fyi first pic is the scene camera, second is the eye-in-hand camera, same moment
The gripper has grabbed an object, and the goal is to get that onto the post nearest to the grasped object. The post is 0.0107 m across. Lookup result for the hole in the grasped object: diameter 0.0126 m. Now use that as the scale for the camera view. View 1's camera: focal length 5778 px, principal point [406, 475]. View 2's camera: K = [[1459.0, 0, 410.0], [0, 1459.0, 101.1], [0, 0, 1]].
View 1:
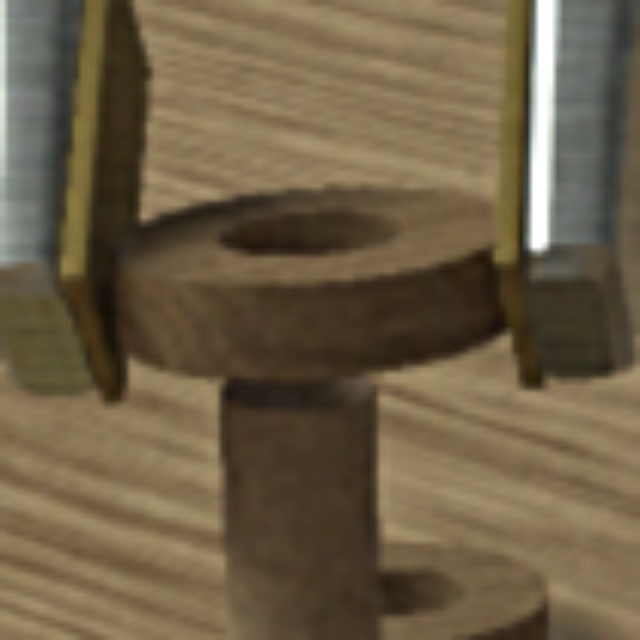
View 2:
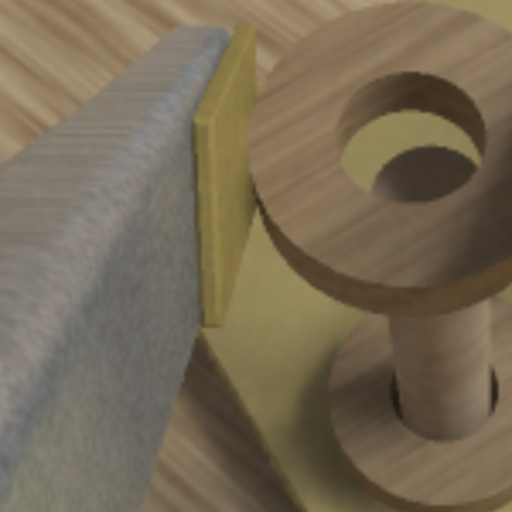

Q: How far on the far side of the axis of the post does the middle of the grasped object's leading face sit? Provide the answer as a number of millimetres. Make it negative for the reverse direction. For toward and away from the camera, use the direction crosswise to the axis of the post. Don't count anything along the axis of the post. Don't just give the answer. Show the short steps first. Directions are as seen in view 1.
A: View 1: lower end at [318, 329], post at [297, 388]
View 2: lower end at [410, 173], post at [429, 196]
Let g be the gap along the axis, d the offset away from view 1's camera, and s the offset to the right in view 1
s ≈ 1.5 mm
In view 1 it looks 3.9 mm out along the axis: 0.96 g + 0.3 d = 3.9
In view 2 it looks 2.2 mm out along the axis: 0.48 g - 0.87 d - 0.07 s = 2.2
Solving: g = 4.2 mm, d = -0.3 mm
Answer: -0.3
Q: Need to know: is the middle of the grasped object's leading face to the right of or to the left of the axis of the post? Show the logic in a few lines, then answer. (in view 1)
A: Lower end at [318, 329], post at [297, 388]
Gap along the axis ≈ 4.2 mm
Pushed straight on, it lands at [319, 389]
Its miss has a component of 22.0 px to the right
Scale that way ≈ 14.81 px/mm
Offset = 22.0 / 14.81 = 1.5 mm
Answer: Right
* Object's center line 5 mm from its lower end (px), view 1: [312, 257]
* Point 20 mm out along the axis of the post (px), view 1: [289, 101]
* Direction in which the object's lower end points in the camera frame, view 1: [0.06, 0.96, 0.27]
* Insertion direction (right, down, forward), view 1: [0.02, 0.95, 0.31]
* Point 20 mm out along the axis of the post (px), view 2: [420, 73]
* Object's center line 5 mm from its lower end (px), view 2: [410, 145]
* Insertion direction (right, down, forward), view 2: [0.05, 0.54, 0.84]
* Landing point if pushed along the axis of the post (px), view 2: [412, 196]
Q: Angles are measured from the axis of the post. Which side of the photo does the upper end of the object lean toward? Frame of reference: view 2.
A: The right.
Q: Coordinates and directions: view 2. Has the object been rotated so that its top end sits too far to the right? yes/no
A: yes
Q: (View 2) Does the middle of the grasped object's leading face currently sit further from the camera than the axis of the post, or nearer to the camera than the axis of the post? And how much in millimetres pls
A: Further, 0.2 mm
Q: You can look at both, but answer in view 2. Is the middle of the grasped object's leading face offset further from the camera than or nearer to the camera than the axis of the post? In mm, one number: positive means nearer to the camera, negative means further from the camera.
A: -0.2
